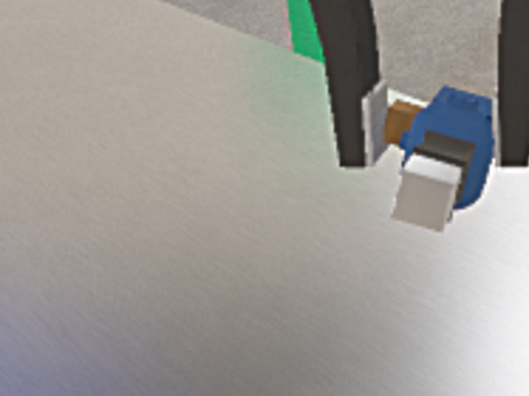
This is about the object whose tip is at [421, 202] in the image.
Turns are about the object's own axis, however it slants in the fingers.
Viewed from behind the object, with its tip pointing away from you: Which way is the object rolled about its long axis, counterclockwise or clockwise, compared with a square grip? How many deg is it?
16 deg counterclockwise
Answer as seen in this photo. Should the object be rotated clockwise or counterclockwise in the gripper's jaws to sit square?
counterclockwise
